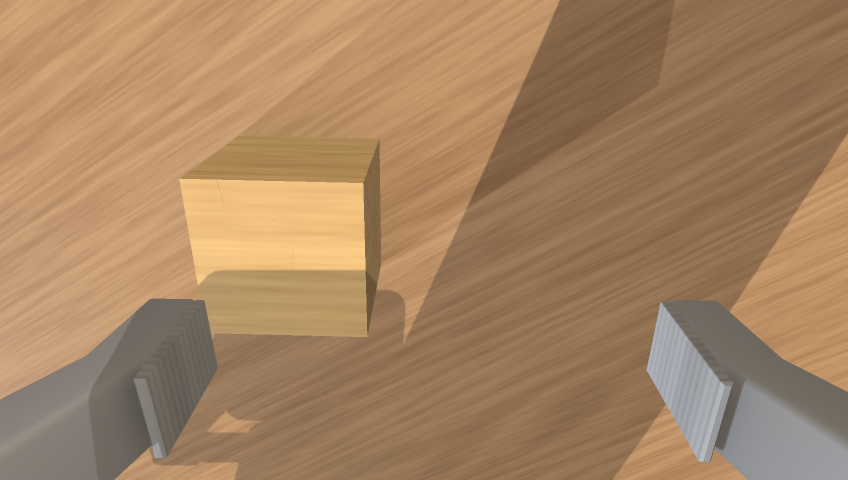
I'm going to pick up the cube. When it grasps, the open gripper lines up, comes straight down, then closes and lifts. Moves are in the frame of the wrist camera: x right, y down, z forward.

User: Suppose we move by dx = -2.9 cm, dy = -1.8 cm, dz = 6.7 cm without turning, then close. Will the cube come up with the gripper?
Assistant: Yes.
